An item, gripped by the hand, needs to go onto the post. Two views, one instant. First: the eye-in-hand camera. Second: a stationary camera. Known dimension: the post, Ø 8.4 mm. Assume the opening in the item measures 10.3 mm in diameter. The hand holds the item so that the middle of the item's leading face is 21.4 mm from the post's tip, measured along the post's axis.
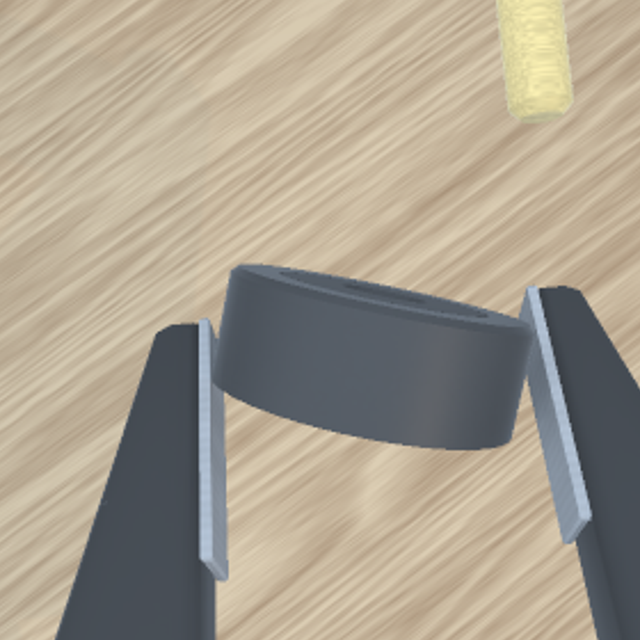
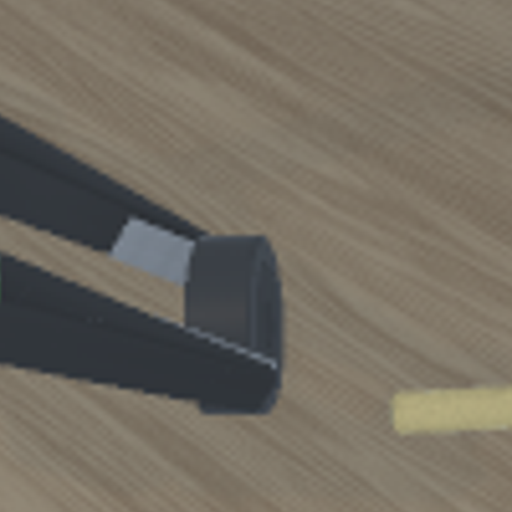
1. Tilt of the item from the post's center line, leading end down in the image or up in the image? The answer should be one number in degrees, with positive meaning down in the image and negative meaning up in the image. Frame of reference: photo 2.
2

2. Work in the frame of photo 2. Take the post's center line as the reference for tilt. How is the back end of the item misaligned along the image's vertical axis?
Tilted up

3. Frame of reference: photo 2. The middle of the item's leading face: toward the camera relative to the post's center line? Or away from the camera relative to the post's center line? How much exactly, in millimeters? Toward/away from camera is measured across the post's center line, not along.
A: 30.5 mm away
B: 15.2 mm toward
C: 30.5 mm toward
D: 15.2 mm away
D

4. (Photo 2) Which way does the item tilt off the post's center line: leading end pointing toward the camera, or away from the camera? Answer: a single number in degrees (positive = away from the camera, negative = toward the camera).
-19

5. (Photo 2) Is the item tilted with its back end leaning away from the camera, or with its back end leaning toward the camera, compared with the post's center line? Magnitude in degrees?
Away, 19°
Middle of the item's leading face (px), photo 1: (384, 293)
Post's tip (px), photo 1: (541, 117)
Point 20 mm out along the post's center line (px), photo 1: (558, 269)
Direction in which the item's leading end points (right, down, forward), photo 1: [0.20, -0.97, -0.10]
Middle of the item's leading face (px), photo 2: (267, 324)
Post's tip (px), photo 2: (391, 413)
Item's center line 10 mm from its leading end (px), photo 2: (219, 325)
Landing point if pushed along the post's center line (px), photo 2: (371, 318)
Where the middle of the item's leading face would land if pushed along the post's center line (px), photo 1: (366, 116)

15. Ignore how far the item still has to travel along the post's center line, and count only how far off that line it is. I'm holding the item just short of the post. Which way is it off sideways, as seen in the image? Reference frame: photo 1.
Left.

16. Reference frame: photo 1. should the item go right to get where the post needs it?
yes
